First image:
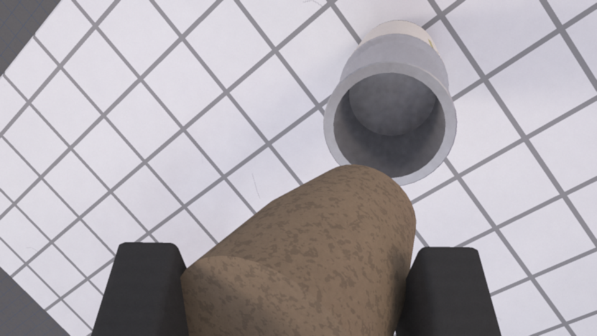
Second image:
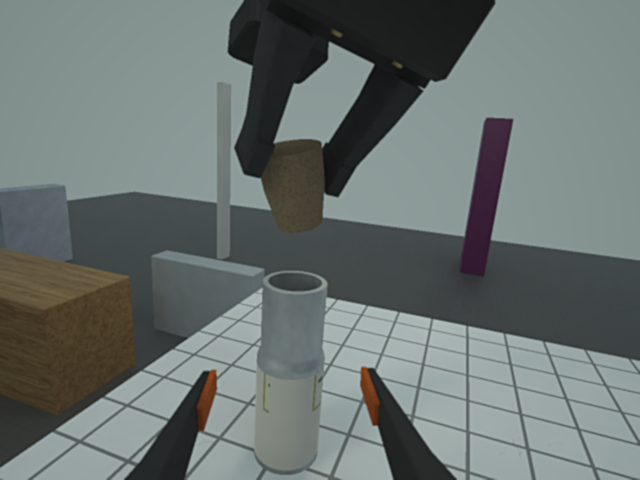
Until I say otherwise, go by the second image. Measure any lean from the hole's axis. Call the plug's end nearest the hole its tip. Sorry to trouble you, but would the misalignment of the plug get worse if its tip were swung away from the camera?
Yes
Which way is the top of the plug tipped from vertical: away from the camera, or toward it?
toward
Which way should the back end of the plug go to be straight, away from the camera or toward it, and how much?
Away from the camera, 11.5 degrees.
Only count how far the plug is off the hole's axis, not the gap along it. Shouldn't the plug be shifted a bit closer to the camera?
No
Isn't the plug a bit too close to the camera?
Yes
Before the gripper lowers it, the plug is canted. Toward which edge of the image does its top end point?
Left
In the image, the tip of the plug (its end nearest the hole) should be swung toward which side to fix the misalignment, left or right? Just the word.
left
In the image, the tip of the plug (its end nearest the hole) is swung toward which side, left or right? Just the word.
right
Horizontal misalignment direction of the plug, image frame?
right
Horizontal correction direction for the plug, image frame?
left
